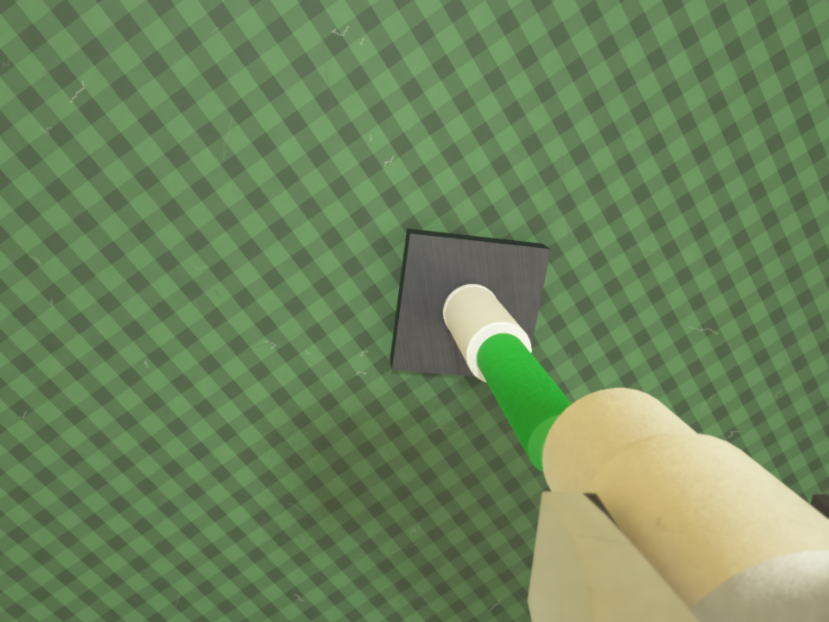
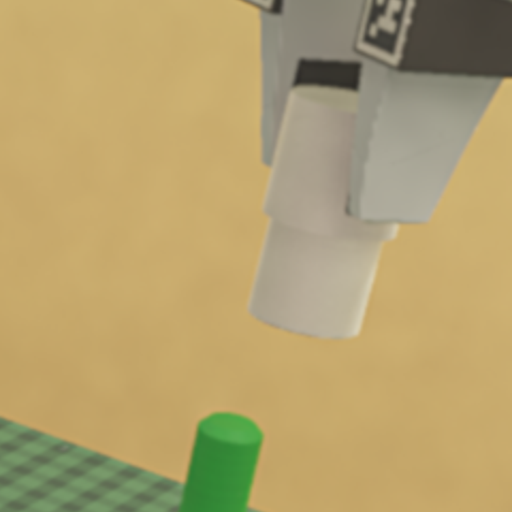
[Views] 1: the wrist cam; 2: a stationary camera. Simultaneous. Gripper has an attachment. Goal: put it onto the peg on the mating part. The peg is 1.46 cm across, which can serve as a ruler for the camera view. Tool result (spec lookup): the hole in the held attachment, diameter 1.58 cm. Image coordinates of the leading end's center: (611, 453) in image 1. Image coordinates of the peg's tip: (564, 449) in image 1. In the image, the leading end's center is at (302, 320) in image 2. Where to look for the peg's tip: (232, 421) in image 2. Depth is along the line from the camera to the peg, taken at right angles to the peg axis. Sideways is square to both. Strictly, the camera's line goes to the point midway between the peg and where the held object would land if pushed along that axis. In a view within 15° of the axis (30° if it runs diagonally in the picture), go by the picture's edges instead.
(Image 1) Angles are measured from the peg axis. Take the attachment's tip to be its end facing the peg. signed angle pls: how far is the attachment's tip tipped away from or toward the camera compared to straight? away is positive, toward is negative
+4.6°
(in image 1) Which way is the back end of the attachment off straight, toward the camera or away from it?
Toward the camera, by 4.6°.
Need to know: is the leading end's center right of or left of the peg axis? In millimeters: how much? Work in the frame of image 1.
Right, 6.7 mm
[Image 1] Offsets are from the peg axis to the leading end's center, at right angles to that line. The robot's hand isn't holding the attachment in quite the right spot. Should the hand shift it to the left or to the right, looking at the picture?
It should shift it to the left.
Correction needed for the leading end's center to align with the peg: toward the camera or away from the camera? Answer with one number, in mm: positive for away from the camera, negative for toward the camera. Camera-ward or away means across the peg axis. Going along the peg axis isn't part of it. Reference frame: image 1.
10.6
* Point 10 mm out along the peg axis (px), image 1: (581, 475)
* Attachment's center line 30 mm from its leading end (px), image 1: (701, 564)
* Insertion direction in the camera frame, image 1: [-0.12, -0.31, 0.94]
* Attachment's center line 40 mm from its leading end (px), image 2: (350, 138)
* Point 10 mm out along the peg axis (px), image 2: (242, 378)
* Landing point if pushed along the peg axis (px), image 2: (279, 417)
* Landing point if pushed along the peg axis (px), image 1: (564, 395)
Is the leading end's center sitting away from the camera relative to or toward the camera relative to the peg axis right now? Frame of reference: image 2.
Away
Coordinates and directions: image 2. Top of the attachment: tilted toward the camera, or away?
Away
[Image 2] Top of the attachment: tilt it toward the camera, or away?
Toward
